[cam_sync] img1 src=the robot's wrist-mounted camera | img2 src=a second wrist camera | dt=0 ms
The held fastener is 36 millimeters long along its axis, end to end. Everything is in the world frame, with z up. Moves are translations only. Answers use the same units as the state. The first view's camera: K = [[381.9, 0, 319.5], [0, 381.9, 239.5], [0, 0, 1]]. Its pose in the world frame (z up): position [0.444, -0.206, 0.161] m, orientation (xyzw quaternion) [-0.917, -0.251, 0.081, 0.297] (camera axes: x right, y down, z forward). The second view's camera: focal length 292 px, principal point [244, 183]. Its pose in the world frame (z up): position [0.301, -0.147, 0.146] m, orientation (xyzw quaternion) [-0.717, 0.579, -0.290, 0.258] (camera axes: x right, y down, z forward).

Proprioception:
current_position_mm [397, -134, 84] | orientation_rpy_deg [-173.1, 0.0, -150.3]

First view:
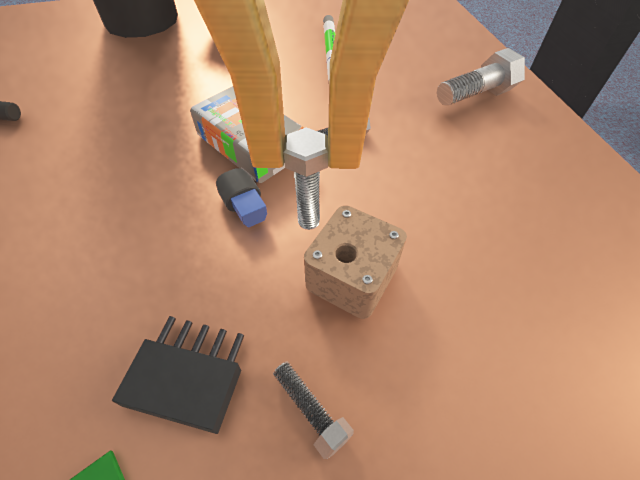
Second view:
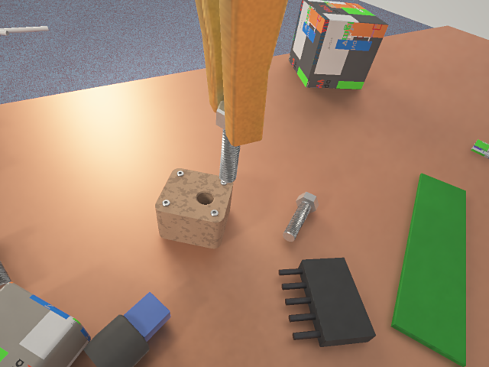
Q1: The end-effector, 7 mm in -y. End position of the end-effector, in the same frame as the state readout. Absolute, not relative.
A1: [397, -141, 84]
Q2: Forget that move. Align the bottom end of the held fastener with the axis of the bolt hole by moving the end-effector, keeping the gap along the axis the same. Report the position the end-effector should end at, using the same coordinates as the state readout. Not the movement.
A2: [407, -121, 84]
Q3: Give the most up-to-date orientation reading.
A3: [-173.1, 0.0, -150.3]
